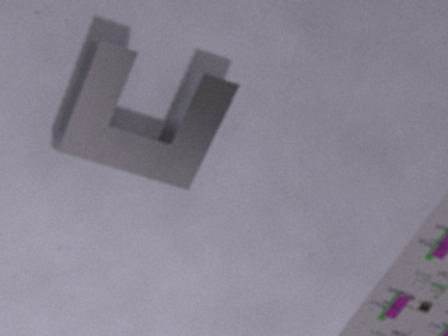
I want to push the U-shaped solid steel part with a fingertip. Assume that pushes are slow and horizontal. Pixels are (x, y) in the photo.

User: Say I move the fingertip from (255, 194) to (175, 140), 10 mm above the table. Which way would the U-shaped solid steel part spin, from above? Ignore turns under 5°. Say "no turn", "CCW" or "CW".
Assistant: no turn
